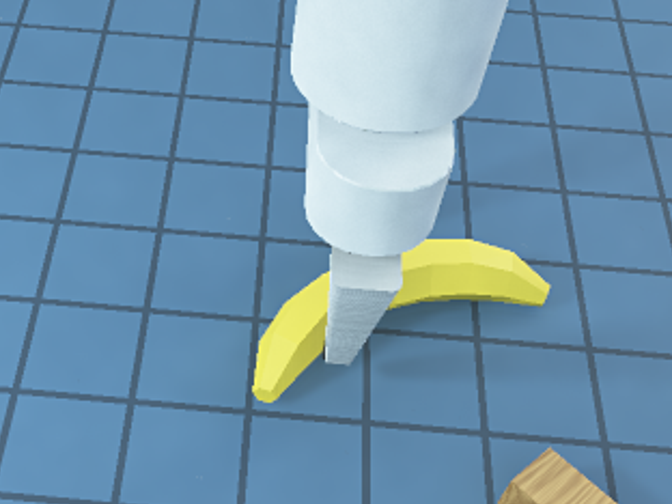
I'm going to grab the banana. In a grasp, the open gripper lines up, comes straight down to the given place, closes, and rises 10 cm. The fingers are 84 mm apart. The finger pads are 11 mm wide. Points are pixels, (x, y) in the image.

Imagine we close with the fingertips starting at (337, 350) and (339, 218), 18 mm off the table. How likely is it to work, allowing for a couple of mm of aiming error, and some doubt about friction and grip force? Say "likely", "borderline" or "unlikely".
unlikely
